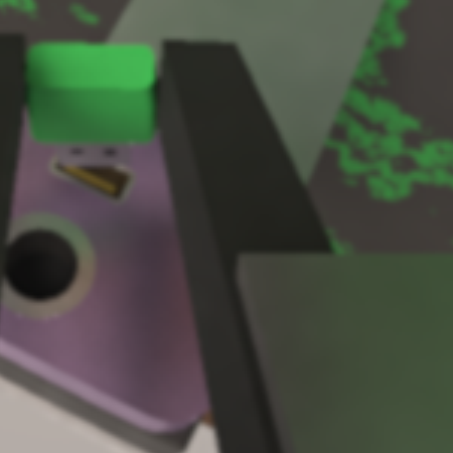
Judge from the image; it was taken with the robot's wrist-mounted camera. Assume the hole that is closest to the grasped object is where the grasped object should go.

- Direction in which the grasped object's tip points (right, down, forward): [0.02, 0.43, 0.90]

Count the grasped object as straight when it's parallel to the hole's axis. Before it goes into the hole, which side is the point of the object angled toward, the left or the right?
It's angled toward the right.
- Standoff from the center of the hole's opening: 7.9 mm
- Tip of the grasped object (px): (95, 153)
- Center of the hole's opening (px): (92, 172)

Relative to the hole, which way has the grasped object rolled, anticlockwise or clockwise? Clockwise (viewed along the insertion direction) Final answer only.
Anticlockwise
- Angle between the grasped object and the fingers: 49°
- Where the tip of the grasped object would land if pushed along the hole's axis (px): (93, 171)
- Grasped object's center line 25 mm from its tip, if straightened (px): (102, 83)
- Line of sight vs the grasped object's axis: 23°
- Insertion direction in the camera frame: [-0.05, 0.42, 0.90]
